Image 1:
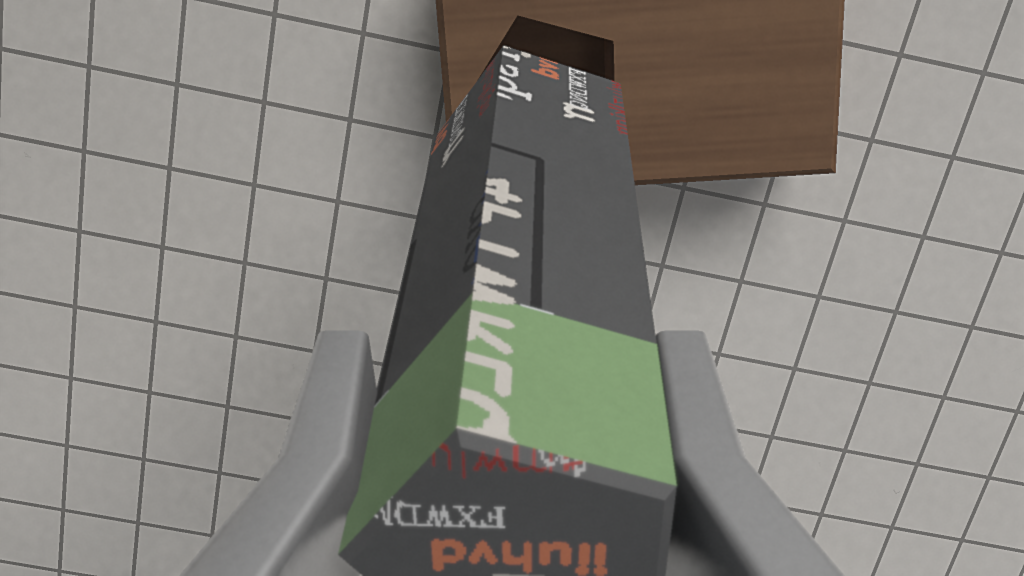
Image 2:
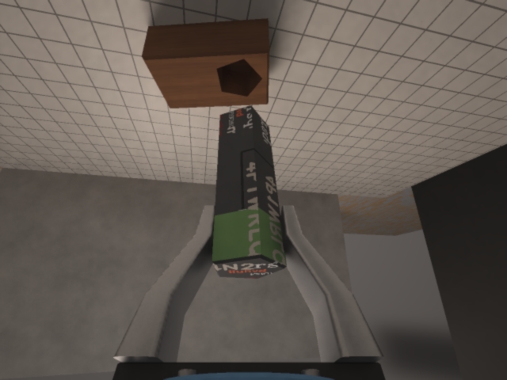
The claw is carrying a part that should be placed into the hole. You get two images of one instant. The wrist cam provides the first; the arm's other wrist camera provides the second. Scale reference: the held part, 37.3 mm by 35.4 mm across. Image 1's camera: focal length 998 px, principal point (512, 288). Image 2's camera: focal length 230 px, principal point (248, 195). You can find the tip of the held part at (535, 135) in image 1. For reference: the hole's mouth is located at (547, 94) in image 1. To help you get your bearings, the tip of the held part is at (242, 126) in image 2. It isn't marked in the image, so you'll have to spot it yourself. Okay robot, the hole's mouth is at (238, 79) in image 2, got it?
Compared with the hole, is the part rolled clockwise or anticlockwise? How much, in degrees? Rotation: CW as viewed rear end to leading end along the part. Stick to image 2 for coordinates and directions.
Clockwise, 4°
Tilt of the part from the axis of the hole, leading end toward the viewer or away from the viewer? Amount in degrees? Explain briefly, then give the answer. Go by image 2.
Leading end at (242, 126)
50 mm back along its center line: (244, 178)
If it were straight, that would be at (242, 187)
The difference has a component of 7.1 px toward the viewer
At about 0.61 px/mm, that's 7.1 / 0.61 = 11.6 mm
Its rear end leans asin(11.6 / 50) = 13° that way, so its leading end points away from the viewer
Final answer: Away, 13°
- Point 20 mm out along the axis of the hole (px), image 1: (550, 110)
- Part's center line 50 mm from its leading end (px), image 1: (530, 275)
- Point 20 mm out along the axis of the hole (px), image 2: (238, 99)
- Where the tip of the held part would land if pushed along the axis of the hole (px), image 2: (243, 79)
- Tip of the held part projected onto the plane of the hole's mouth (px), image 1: (531, 95)
